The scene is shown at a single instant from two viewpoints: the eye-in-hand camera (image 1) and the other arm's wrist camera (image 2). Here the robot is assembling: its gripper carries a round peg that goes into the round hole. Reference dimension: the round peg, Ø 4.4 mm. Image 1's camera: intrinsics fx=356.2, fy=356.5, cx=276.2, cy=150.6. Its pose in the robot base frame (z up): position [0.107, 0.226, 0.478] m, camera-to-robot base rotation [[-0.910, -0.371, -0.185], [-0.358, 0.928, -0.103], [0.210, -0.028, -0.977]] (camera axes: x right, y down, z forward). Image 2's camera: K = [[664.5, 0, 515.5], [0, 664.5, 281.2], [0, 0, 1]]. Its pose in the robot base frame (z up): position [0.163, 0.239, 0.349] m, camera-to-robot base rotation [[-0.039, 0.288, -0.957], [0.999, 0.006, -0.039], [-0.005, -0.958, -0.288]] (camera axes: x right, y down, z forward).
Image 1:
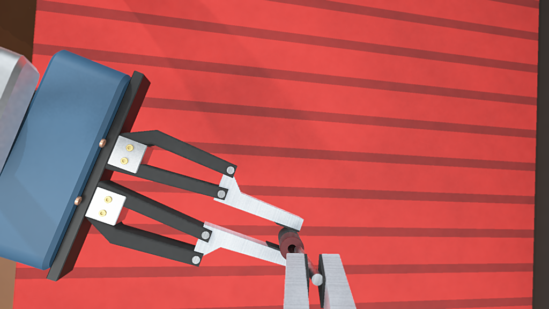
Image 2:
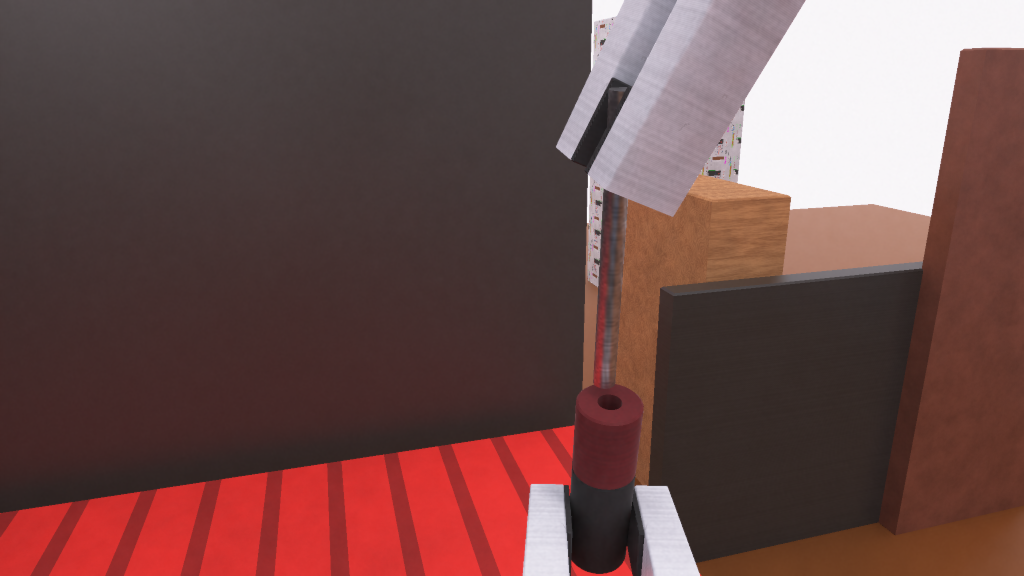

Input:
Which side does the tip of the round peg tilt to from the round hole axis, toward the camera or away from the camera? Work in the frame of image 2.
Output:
toward

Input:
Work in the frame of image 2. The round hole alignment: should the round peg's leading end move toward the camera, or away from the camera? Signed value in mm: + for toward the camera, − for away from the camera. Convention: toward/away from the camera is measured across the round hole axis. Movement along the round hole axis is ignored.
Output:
2.8

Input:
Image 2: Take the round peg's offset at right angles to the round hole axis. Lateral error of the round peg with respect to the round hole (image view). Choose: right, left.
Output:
Left
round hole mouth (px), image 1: (292, 248)
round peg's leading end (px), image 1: (298, 249)
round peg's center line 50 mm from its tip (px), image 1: (314, 274)
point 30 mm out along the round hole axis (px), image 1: (296, 261)
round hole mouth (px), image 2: (609, 402)
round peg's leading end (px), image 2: (604, 382)
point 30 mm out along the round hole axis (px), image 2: (622, 265)
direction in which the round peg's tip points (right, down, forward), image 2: [0.00, 0.90, 0.43]
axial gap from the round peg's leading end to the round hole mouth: 2.5 mm
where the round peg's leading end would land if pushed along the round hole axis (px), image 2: (603, 392)
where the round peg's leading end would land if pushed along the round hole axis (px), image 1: (297, 249)
